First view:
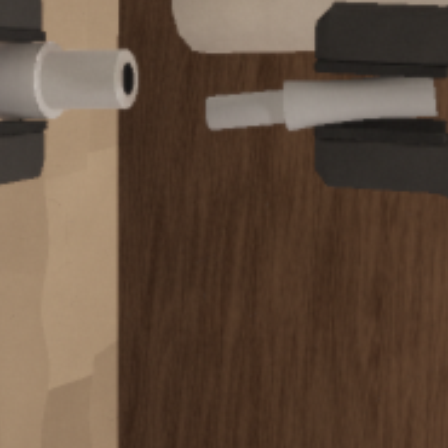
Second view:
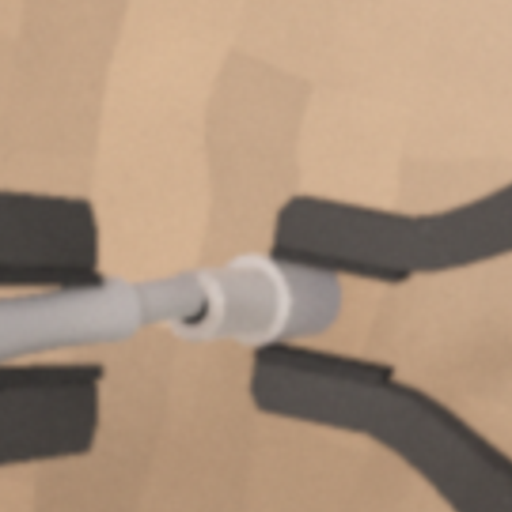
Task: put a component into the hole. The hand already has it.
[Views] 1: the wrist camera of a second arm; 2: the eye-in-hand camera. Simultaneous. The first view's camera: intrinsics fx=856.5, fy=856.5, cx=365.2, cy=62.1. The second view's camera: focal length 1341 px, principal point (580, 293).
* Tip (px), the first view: (209, 113)
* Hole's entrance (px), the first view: (128, 78)
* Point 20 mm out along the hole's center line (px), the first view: (248, 77)
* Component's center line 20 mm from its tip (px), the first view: (344, 100)
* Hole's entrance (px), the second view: (191, 305)
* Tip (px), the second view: (188, 295)
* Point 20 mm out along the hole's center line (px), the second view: (80, 315)
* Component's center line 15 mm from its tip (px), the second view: (91, 313)
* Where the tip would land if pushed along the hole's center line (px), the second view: (275, 288)
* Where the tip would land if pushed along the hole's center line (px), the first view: (97, 114)
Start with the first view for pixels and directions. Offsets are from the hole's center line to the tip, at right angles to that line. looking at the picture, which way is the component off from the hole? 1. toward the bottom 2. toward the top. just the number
1
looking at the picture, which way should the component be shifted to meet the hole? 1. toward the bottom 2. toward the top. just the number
2
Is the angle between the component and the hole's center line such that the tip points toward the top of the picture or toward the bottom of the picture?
Down
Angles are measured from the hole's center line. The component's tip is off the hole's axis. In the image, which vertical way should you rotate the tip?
Up
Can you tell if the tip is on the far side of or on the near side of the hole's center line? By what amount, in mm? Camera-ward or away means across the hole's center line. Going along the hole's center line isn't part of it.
12 mm to the near side
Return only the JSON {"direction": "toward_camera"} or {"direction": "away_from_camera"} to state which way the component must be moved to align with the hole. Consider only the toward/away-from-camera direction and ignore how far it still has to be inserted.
{"direction": "away_from_camera"}
